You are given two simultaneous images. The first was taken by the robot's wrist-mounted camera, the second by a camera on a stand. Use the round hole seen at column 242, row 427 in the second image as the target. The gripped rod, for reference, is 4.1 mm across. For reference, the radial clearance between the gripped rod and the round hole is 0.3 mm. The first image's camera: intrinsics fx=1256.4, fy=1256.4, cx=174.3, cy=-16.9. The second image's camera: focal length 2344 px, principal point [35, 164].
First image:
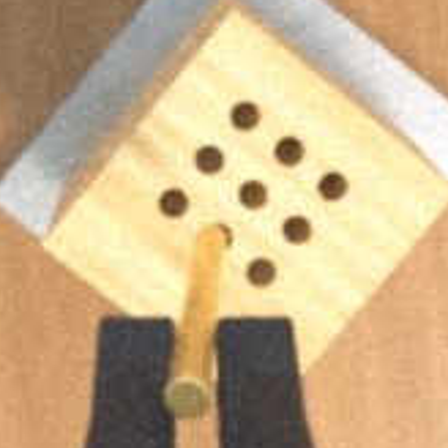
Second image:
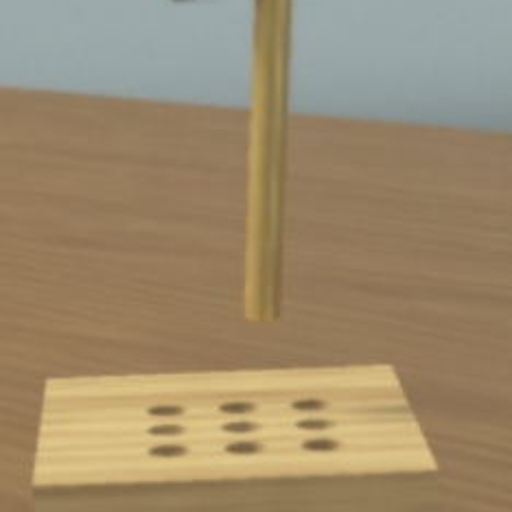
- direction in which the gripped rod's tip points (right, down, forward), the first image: [0.07, -0.06, 1.00]
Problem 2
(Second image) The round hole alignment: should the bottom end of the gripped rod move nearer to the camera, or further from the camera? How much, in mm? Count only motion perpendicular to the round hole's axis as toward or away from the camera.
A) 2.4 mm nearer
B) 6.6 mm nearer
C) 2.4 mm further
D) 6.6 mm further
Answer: B
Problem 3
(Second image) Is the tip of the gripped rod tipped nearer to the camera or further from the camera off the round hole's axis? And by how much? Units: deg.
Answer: nearer, 1°
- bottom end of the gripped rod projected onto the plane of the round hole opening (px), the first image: [208, 216]
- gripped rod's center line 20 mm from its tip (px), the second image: [268, 139]
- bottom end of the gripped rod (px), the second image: [262, 318]
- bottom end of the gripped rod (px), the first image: [210, 238]
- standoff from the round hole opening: 10.5 mm
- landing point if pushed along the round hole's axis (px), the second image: [266, 410]
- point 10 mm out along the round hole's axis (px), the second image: [238, 337]
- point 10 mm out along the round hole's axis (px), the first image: [258, 214]
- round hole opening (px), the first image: [253, 195]
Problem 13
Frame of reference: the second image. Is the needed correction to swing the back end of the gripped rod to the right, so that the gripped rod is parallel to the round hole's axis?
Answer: no
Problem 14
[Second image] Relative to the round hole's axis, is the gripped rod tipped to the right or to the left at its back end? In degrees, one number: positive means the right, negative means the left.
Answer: 4
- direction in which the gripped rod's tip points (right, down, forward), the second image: [-0.02, 0.99, 0.14]
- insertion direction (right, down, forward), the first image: [0.00, -0.09, 1.00]
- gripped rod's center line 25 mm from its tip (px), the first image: [202, 294]
